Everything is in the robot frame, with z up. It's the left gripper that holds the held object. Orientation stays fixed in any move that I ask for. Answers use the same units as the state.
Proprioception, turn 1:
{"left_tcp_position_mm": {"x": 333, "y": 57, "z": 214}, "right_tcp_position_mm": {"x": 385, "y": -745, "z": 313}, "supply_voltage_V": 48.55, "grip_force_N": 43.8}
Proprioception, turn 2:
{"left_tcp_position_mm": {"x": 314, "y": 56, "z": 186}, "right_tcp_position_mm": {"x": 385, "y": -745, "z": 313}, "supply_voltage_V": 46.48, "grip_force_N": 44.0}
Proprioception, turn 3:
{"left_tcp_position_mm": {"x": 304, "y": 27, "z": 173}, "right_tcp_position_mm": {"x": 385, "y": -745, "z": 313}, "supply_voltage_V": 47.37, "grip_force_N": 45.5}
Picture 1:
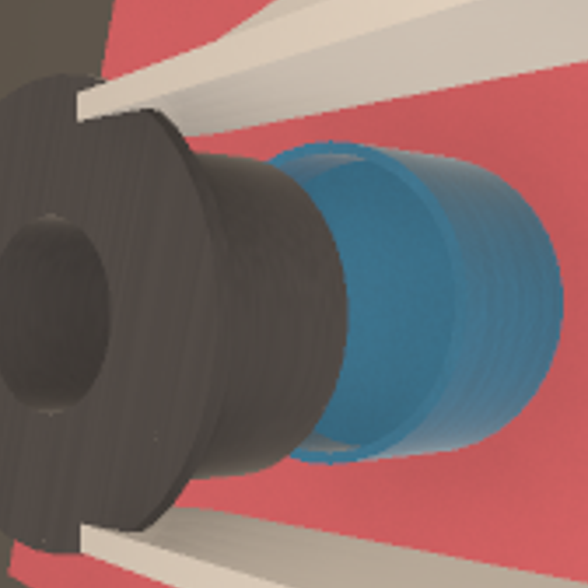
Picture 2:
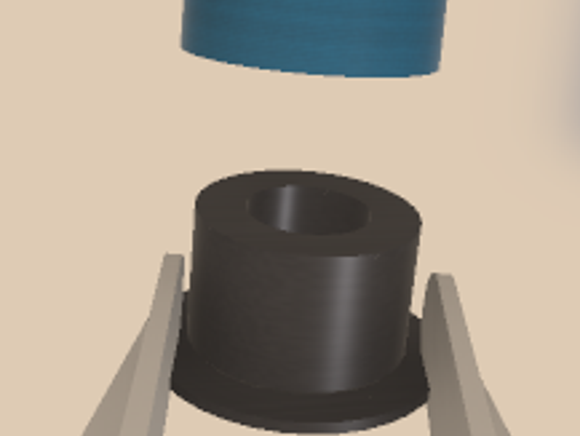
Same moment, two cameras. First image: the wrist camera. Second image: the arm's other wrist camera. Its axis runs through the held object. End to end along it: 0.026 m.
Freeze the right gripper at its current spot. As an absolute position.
{"x": 385, "y": -745, "z": 313}
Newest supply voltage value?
47.37 V
